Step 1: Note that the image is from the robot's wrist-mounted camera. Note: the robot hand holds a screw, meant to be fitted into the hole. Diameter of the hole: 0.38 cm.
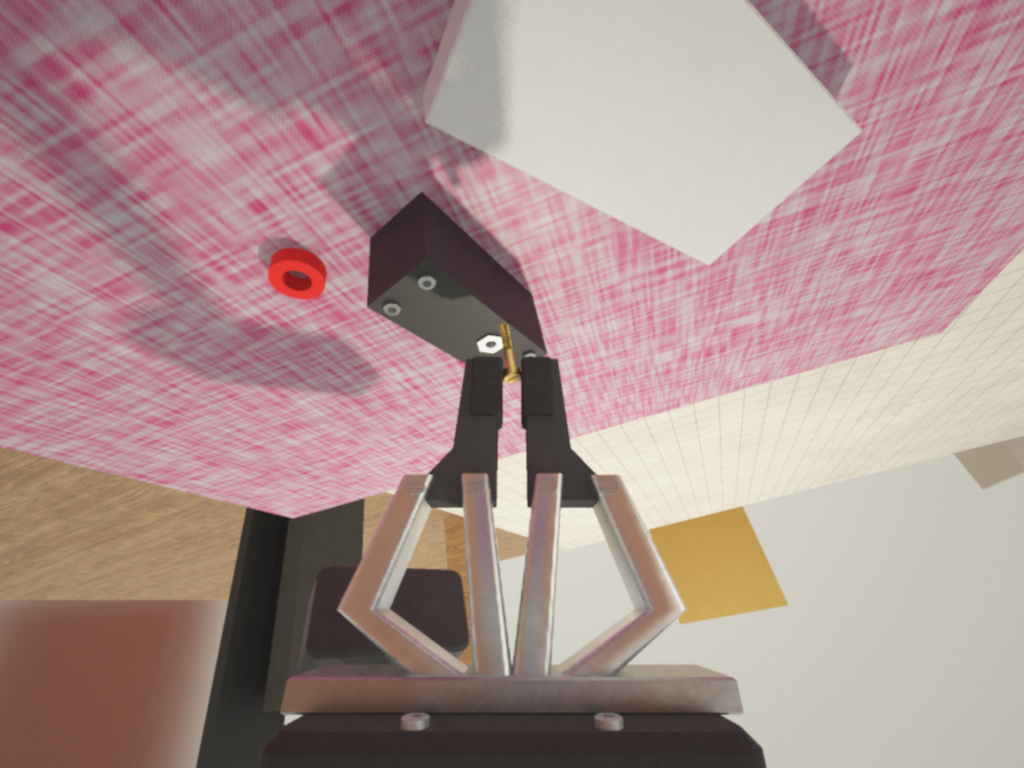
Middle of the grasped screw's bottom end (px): (503, 326)
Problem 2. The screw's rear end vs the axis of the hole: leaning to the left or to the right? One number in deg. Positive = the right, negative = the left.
-0.9
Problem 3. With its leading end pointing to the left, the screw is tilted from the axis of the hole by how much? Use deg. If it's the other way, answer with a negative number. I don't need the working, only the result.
-0.9
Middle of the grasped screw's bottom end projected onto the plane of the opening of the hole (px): (501, 312)
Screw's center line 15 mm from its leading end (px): (509, 362)
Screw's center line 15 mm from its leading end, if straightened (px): (510, 362)
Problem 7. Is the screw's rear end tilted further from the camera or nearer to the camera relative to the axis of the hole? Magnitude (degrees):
0.4° further
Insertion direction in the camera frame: [-0.16, -0.83, 0.53]
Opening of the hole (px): (491, 344)
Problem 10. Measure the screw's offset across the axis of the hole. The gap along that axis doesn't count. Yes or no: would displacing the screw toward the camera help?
No
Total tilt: 1.0°
